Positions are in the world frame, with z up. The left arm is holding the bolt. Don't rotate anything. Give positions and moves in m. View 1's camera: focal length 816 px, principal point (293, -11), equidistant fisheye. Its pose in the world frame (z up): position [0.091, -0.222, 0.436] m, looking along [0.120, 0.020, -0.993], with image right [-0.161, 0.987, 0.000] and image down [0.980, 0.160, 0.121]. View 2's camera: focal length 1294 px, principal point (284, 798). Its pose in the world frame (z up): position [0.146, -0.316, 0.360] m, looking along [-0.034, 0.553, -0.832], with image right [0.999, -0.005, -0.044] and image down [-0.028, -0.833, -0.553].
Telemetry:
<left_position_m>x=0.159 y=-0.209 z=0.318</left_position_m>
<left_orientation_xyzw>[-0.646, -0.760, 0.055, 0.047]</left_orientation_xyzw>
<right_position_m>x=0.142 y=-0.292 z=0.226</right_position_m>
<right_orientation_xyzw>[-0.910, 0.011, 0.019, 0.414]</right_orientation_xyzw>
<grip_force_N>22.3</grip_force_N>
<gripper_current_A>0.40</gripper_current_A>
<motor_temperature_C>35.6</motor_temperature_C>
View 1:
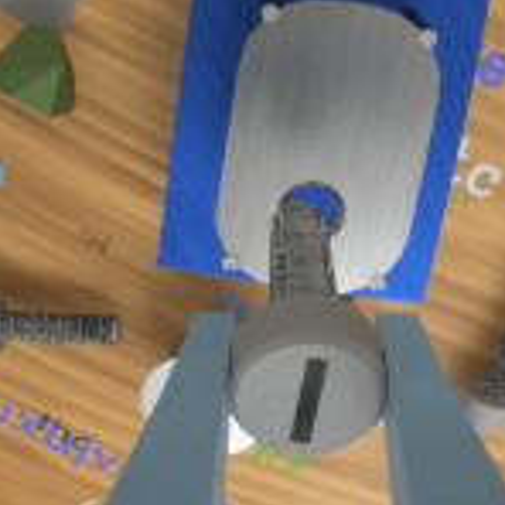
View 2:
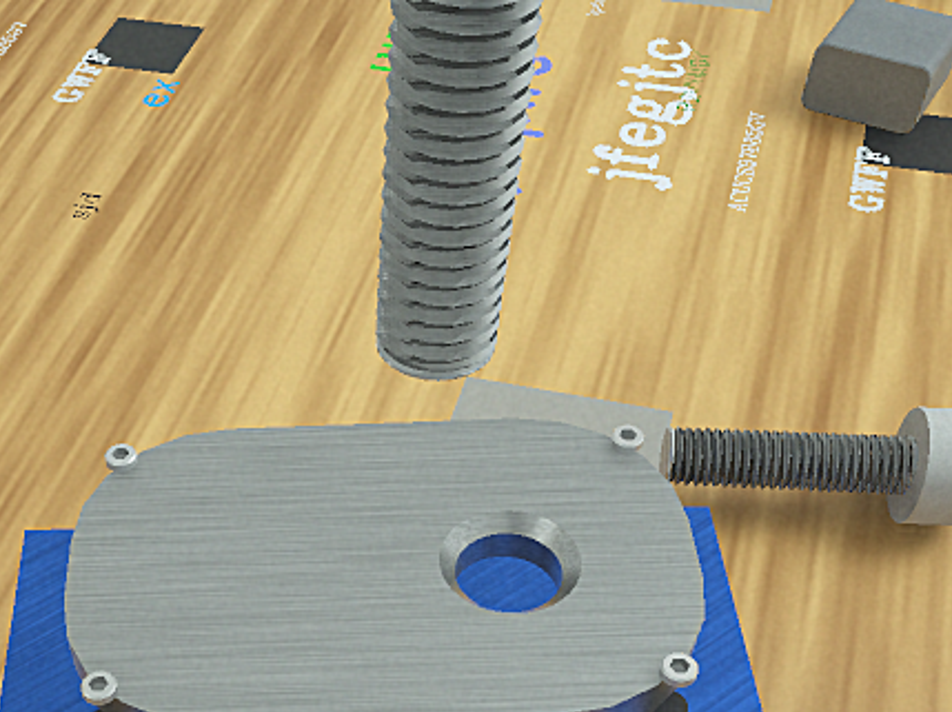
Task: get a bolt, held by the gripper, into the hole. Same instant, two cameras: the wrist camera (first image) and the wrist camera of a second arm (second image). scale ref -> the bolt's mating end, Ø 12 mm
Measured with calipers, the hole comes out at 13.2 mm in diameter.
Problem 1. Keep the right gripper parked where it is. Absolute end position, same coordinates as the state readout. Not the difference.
x=0.142 y=-0.292 z=0.226

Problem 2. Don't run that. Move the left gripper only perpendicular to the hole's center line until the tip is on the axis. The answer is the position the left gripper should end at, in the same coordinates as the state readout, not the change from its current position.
x=0.170 y=-0.204 z=0.318
